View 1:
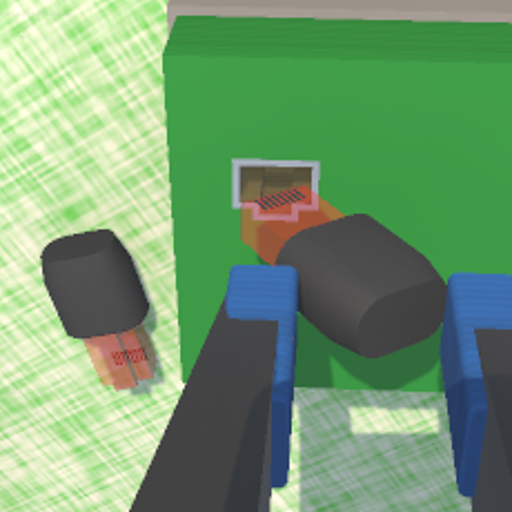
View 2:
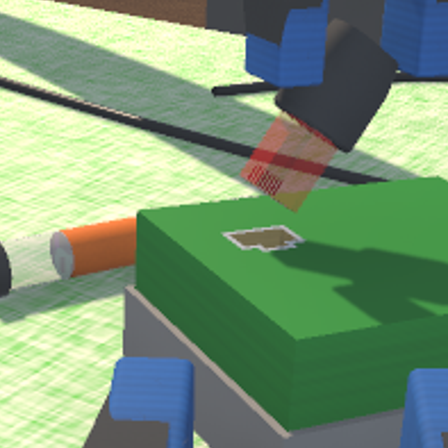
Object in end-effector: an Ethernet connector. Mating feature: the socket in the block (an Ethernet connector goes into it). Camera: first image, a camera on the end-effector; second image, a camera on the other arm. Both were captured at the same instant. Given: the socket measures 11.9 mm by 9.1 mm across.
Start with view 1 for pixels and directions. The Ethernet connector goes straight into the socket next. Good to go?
No. Tilt the Ethernet connector's tail end 34° left and 4° to the far side, pivoting on its tip. Then push it straight in.
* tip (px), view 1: (272, 211)
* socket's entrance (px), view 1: (275, 184)
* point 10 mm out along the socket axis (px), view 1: (272, 215)
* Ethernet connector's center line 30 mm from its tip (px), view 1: (385, 304)
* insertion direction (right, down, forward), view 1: [0.05, -0.56, 0.82]
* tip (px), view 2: (267, 194)
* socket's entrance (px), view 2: (263, 237)
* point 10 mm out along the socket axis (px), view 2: (267, 188)
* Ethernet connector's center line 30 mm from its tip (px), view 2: (354, 61)
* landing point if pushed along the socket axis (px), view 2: (263, 237)
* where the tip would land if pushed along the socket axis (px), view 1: (275, 185)
